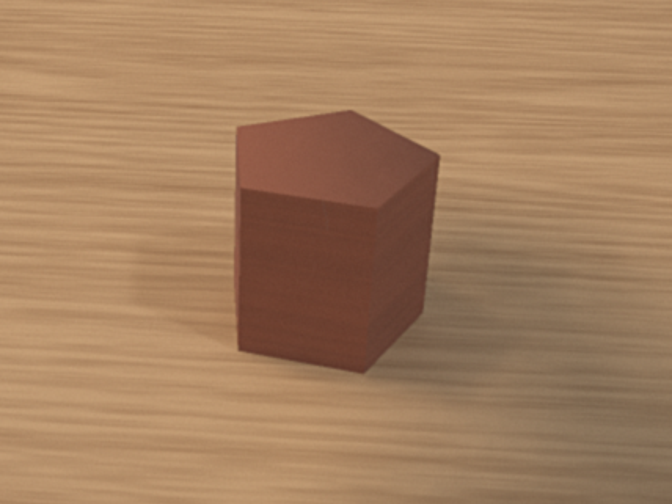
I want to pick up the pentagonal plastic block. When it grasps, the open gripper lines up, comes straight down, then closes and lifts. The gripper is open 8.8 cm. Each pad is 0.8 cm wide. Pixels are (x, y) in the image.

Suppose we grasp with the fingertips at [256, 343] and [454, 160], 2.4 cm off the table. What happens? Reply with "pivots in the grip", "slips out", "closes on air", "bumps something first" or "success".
success
